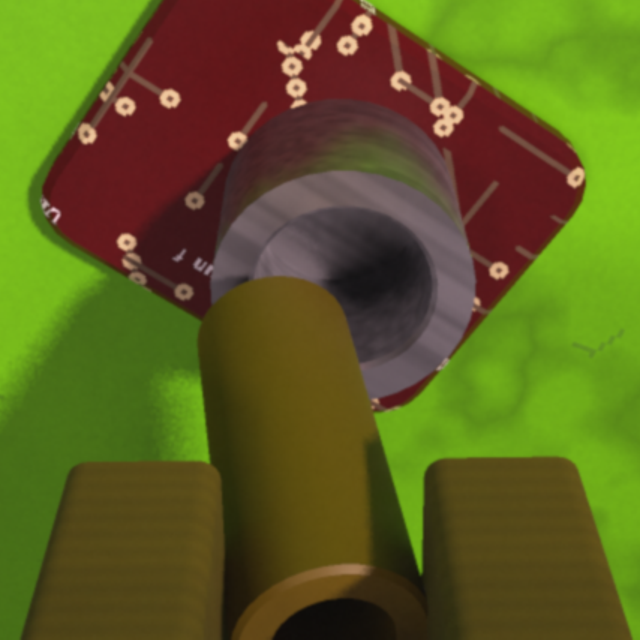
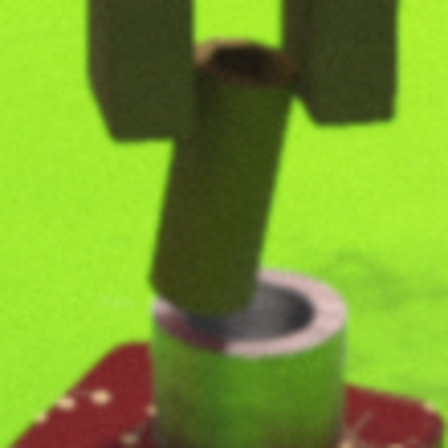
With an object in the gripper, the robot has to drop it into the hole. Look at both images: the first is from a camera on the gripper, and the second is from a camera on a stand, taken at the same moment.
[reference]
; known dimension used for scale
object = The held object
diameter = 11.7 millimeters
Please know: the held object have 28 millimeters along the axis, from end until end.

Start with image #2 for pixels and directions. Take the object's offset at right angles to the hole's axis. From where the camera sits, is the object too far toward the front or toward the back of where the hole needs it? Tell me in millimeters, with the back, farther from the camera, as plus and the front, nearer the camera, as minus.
-2.7 mm

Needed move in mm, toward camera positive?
-2.7 mm

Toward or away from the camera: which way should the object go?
Away from the camera

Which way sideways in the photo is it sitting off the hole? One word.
left

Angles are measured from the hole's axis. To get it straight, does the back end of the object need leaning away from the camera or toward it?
Away from the camera

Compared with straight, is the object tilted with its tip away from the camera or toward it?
It's tilted with its tip away from the camera.

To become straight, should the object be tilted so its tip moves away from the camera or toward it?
It should be tilted so its tip moves toward the camera.

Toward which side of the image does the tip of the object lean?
Left
